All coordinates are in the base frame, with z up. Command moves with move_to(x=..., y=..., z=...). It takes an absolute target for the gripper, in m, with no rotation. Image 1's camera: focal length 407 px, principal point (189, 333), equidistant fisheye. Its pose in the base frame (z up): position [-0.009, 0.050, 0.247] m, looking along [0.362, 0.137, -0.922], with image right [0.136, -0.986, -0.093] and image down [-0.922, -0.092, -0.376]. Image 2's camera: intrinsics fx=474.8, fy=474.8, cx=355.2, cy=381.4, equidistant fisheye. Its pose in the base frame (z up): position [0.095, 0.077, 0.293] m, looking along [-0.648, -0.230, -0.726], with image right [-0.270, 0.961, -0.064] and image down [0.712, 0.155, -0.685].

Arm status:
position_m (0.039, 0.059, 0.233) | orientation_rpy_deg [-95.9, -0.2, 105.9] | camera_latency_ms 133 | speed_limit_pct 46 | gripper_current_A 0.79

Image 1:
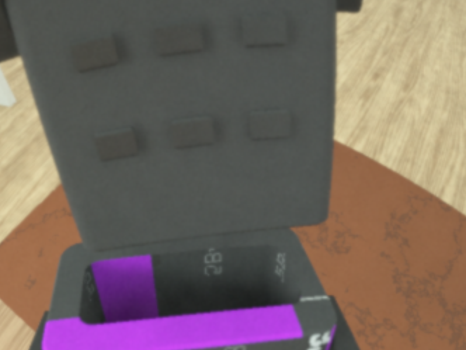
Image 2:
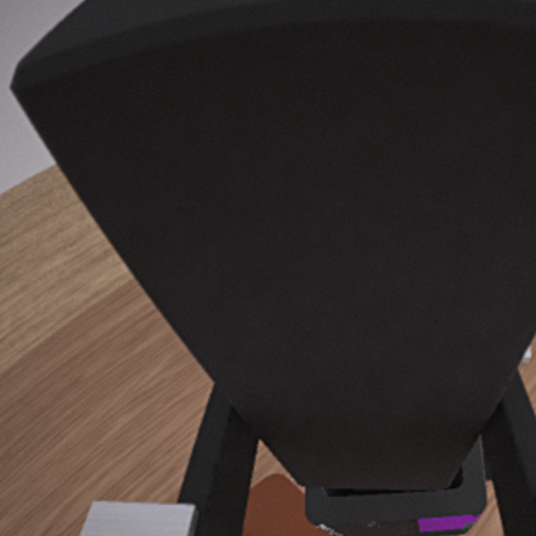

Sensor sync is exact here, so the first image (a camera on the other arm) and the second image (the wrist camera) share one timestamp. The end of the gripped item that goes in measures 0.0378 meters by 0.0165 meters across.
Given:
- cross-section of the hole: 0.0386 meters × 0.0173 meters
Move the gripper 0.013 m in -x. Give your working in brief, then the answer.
Now at (0.039, 0.059, 0.233)
Move by (-0.013, 0.000, 0.000)
x: 0.039 - 0.013 = 0.026
y: 0.059 + 0.000 = 0.059
z: 0.233 + 0.000 = 0.233
Answer: move_to(x=0.026, y=0.059, z=0.233)
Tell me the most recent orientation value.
[-95.9, -0.2, 105.9]
